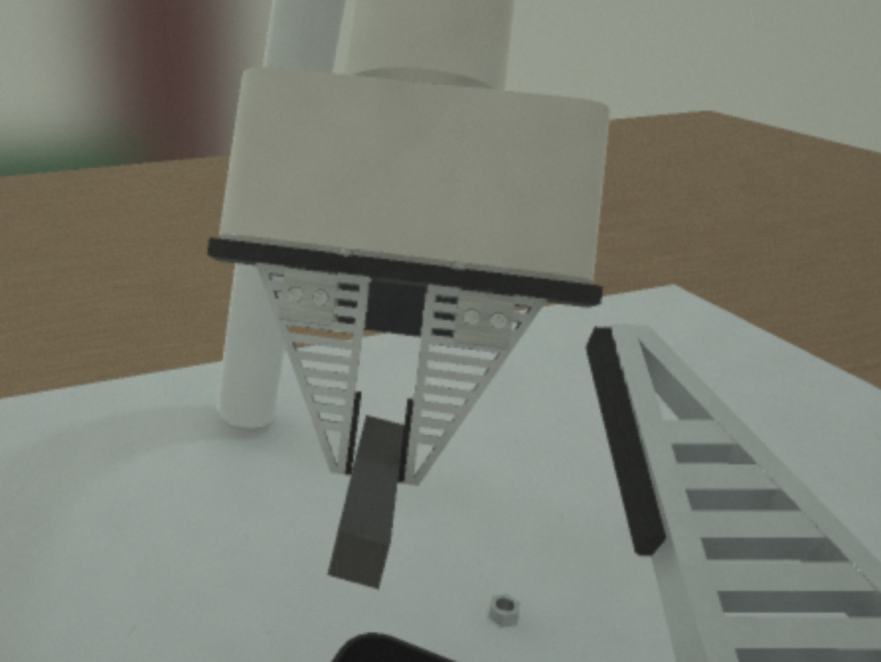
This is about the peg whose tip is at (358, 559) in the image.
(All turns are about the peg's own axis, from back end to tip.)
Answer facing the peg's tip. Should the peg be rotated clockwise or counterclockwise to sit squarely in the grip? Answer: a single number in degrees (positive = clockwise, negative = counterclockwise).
-6.2
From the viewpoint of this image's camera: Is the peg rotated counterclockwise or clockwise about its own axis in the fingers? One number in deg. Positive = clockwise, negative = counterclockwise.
+6.2
